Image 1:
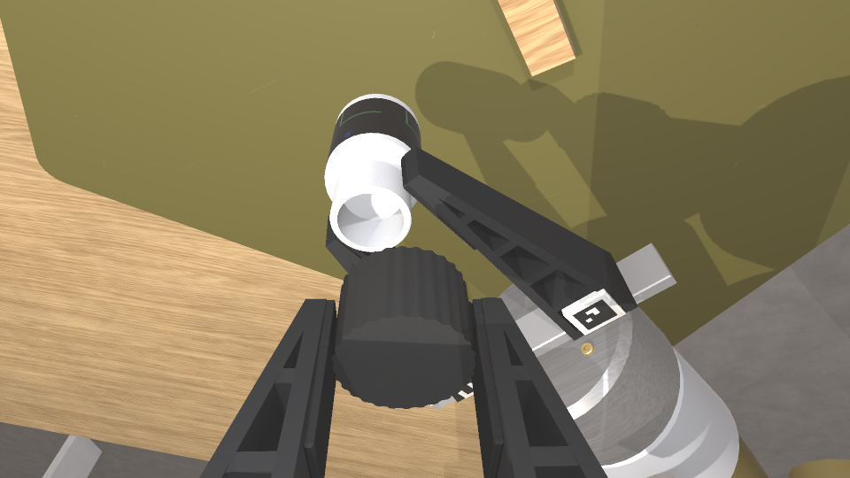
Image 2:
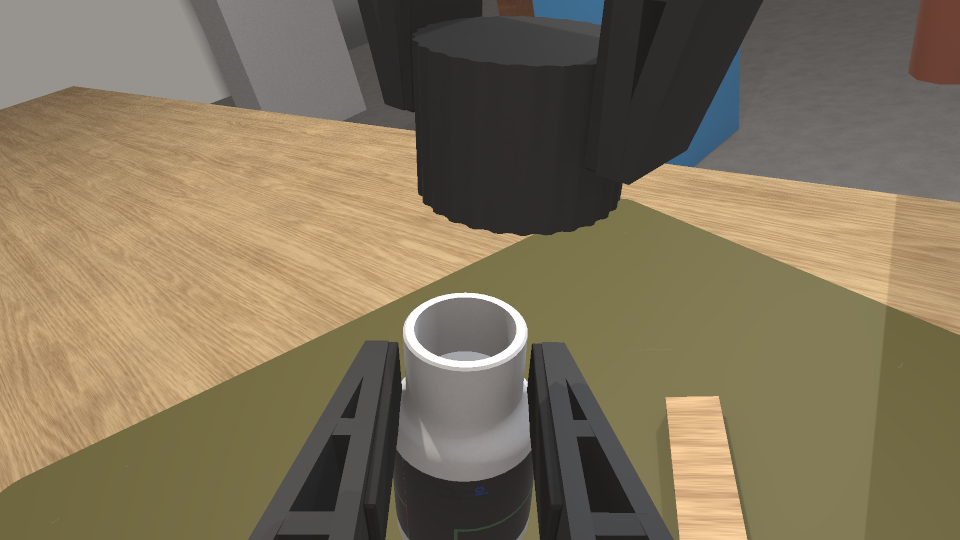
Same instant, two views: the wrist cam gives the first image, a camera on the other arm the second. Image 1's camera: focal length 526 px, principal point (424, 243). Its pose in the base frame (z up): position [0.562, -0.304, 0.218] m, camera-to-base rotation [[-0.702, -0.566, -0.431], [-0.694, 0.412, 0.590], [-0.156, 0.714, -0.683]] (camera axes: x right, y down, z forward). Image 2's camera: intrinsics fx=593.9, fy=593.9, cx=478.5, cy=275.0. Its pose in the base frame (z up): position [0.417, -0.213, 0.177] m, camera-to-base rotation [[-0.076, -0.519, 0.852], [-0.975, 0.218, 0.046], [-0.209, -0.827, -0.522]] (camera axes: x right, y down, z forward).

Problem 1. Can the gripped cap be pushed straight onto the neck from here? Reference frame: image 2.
Not yet. Shift the gripped cap 8.2 mm to the left and 5.6 mm further from the camera. Then push it straight on.
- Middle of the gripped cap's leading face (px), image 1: (404, 295)
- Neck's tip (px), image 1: (370, 221)
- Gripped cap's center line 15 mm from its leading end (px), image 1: (404, 341)
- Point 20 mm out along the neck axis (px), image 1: (367, 265)
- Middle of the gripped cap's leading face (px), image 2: (518, 186)
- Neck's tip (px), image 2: (465, 327)
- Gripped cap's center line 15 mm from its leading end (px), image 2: (524, 89)
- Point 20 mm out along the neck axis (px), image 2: (466, 236)
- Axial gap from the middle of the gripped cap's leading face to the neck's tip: 32.4 mm
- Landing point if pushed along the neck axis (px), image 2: (507, 347)
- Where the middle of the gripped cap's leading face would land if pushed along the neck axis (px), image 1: (404, 219)
